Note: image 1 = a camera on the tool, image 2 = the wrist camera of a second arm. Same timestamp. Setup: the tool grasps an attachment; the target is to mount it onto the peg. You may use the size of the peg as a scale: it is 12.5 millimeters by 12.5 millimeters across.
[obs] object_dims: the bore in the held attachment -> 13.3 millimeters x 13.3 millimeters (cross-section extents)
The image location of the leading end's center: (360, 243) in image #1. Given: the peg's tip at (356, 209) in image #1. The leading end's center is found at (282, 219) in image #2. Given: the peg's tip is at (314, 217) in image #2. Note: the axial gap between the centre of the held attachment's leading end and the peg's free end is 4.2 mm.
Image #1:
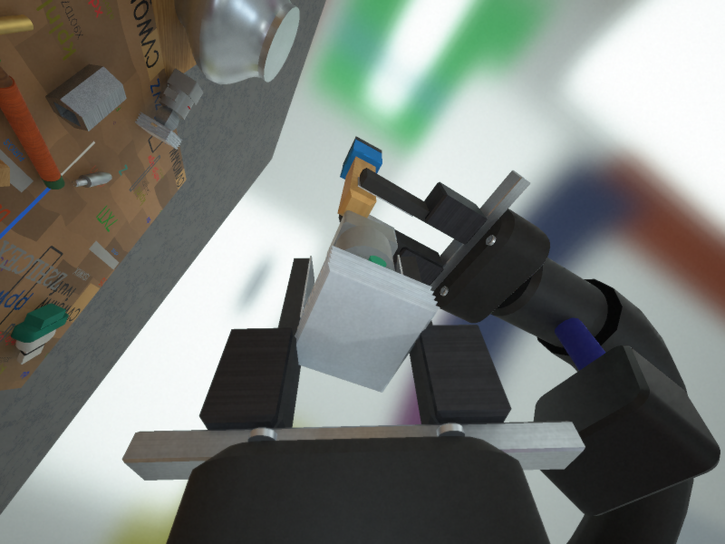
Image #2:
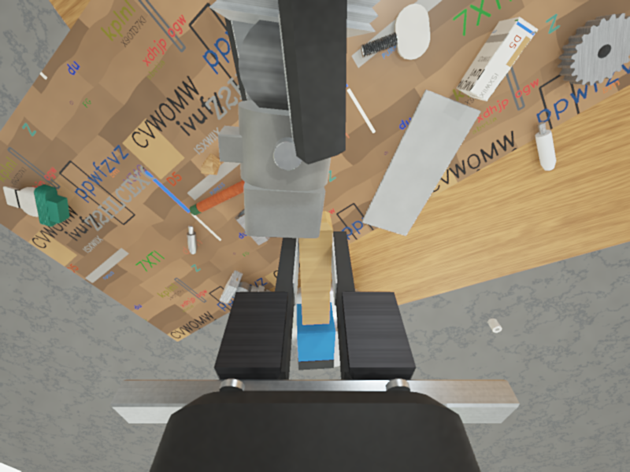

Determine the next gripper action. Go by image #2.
Swing the attachment's tail end 7° left, pivoting on its leading end. Turn it 3° clockwise, as seen from its tail end. Move the attachment 11.6 mm right and 7.7 mm to the far side. Then guide it straight on.

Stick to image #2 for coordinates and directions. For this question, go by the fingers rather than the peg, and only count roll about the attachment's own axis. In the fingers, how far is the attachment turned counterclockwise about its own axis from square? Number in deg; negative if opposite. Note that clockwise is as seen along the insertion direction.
-25

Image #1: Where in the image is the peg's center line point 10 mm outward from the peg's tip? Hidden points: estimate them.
(355, 219)

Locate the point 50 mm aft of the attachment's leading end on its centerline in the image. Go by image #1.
(358, 306)

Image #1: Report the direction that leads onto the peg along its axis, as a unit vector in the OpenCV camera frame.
[0.03, -0.55, 0.83]

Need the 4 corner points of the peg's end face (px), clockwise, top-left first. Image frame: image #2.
(303, 211), (325, 211), (327, 222), (303, 223)

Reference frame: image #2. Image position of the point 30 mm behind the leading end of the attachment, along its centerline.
(287, 128)

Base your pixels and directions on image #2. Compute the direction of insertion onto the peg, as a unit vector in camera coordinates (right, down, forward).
[0.00, 0.82, 0.57]

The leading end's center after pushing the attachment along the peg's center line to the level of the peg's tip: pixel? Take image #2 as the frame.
(283, 229)

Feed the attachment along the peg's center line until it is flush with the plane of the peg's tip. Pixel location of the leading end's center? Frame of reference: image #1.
(360, 238)
